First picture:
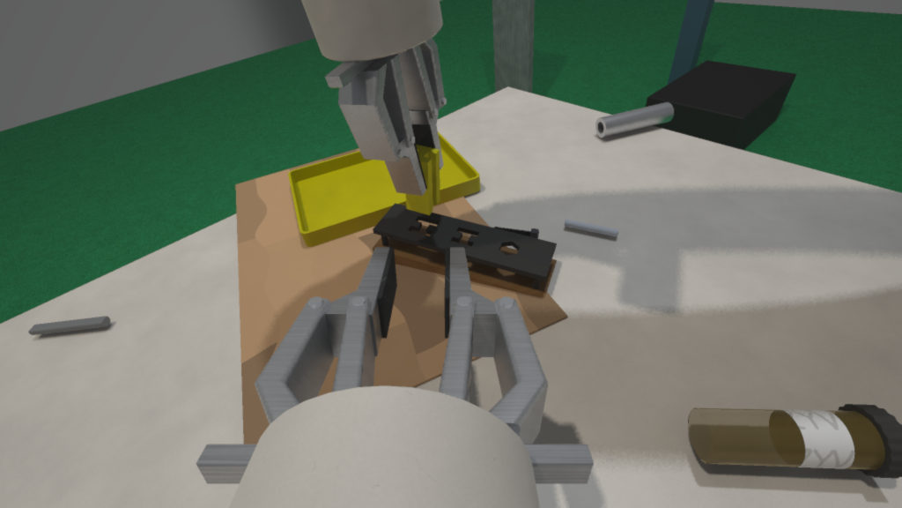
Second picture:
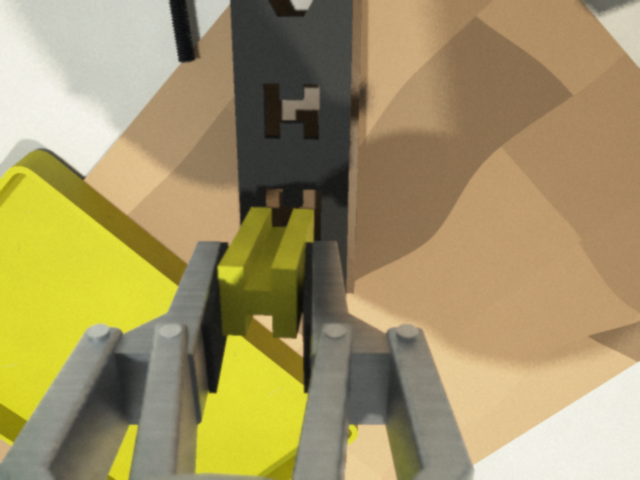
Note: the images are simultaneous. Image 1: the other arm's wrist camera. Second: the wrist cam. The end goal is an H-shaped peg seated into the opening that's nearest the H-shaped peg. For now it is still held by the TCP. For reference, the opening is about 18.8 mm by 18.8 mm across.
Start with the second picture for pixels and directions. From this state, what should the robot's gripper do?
Shift the H-shaped peg 1.0 mm to the right and 0.9 mm further from the camera. Then guide it straight in.
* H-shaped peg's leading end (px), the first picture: x=423, y=204
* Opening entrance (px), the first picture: x=423, y=225
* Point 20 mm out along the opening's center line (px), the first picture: x=421, y=205
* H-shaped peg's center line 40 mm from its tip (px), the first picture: x=421, y=158
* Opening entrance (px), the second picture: x=292, y=216
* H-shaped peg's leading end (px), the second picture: x=282, y=237
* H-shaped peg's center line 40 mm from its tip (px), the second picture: x=260, y=296
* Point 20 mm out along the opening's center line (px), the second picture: x=285, y=240
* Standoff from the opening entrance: 20.3 mm
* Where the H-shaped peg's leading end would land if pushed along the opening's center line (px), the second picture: x=290, y=213
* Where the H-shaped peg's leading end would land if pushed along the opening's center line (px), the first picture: x=425, y=225

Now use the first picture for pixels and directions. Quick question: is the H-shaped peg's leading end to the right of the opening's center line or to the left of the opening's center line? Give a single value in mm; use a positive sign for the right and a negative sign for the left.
+1.3

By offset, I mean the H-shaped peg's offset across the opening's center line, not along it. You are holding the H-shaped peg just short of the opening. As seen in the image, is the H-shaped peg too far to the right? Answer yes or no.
Yes
